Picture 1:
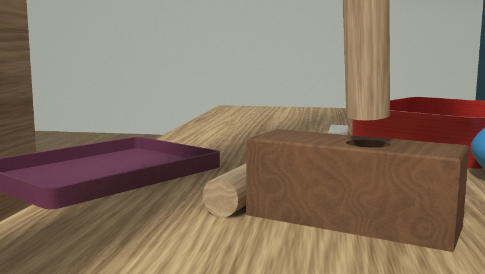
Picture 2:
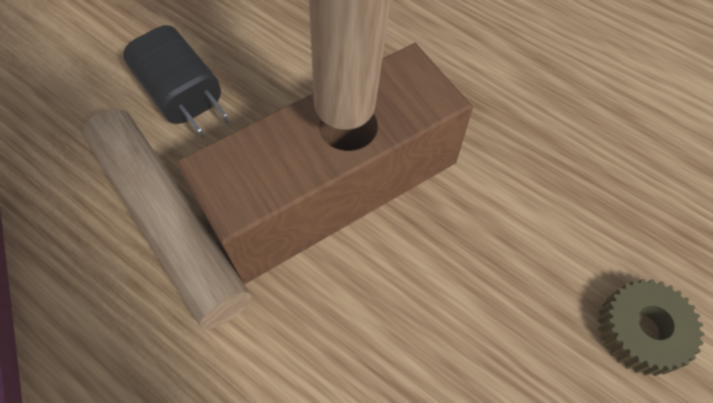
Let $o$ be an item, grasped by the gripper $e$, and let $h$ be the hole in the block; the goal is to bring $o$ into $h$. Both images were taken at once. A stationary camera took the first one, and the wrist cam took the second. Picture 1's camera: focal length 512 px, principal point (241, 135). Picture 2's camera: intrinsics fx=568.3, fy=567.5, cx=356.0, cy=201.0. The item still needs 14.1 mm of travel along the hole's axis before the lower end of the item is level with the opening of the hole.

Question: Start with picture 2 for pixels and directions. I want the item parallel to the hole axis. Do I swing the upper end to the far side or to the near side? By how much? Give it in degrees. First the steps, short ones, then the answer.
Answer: If it were straight, the item would be seen about 37° from end-on
It's seen about 30° from end-on
Its upper end leans 37 - 30 = 7° to the near side, so its tip points to the far side
Answer: Far side, 7 degrees

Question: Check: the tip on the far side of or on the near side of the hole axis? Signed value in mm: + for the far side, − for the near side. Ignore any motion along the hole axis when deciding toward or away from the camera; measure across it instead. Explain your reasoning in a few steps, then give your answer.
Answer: Picture 2: tip at (344, 101), hole at (348, 126)
Picture 1: tip at (368, 115), hole at (368, 143)
Let g be the gap along the axis, d the offset away from picture 2's camera, and s the offset to the right in picture 2
s ≈ -1.1 mm
In picture 2 it looks 8.2 mm out along the axis: 0.57 g + 0.82 d = 8.2
In picture 1 it looks 14.0 mm out along the axis: 0.98 g + 0.12 d - 0.13 s = 14.0
Solving: g = 14.1 mm, d = 0.2 mm
Answer: 0.2

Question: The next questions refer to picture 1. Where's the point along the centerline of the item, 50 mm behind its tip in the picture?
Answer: (366, 11)

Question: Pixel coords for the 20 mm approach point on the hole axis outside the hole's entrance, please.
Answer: (369, 103)

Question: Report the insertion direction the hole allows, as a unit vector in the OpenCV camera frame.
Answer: [0.00, 0.99, 0.17]

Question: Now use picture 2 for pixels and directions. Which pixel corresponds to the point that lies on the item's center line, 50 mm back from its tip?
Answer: (349, 4)

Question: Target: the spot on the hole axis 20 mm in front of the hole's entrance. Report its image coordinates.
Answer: (347, 91)

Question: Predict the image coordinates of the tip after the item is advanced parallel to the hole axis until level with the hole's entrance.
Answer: (345, 125)

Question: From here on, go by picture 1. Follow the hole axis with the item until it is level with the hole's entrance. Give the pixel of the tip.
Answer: (366, 143)
